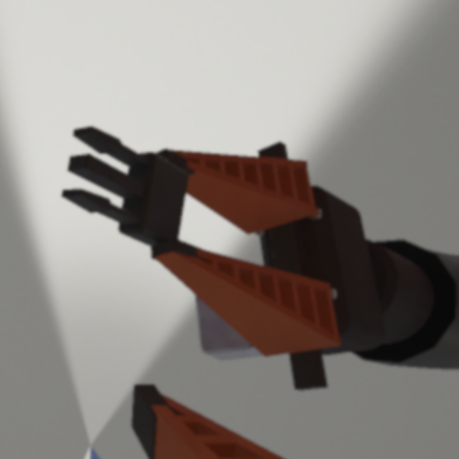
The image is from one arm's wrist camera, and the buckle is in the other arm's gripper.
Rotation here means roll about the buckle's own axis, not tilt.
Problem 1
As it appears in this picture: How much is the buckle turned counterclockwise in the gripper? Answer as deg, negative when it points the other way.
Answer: -16
